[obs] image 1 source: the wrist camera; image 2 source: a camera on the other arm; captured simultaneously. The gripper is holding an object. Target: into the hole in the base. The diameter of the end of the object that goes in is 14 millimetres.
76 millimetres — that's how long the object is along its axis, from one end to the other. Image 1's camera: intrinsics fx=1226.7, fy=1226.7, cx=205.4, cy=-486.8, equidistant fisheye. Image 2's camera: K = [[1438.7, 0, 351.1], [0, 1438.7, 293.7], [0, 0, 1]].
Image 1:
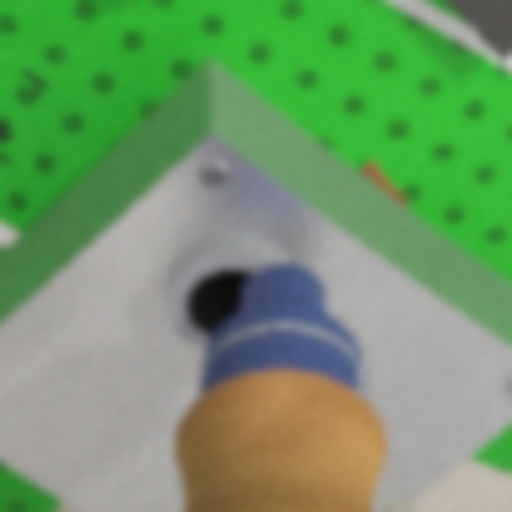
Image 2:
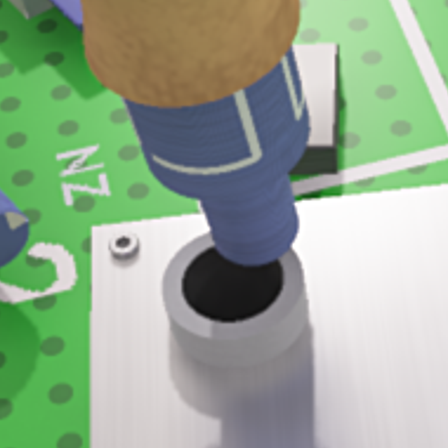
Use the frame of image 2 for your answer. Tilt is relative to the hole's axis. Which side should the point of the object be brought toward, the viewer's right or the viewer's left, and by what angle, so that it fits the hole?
The viewer's left, 5°

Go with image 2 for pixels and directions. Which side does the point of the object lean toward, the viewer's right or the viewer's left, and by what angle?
The viewer's right, 5°

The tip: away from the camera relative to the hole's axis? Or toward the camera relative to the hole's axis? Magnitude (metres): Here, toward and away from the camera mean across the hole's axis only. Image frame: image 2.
0.0077 m away

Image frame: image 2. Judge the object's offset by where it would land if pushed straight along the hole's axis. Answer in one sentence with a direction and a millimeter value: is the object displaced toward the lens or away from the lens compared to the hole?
It is displaced 7.7 mm away from the lens.

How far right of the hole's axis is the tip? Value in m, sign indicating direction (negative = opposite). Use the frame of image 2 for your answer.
0.0051

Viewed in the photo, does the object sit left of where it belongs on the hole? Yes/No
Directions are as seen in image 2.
No
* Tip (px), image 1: (284, 295)
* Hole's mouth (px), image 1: (232, 305)
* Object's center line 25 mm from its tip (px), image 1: (282, 374)
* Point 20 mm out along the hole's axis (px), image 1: (236, 370)
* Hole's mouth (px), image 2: (232, 281)
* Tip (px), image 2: (257, 231)
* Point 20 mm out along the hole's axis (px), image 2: (215, 195)
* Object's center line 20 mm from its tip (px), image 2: (230, 147)
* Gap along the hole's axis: 0.0016 m
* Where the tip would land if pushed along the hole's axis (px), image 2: (258, 237)
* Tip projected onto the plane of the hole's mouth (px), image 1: (283, 290)

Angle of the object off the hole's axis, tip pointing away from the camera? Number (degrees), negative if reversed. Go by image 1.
2

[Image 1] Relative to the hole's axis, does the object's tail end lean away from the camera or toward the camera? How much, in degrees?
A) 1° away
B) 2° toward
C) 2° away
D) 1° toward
B
